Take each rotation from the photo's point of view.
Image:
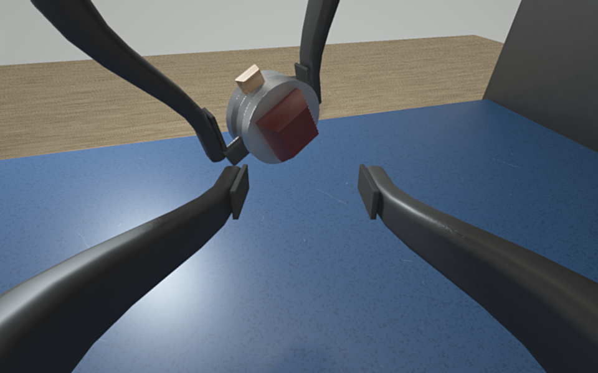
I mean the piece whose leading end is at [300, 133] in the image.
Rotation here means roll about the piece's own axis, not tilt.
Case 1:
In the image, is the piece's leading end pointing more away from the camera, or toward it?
Toward
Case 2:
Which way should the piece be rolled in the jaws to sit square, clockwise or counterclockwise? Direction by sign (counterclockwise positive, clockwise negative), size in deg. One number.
-12.7
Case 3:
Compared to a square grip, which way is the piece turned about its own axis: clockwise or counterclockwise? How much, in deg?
Counterclockwise, 12.7 deg
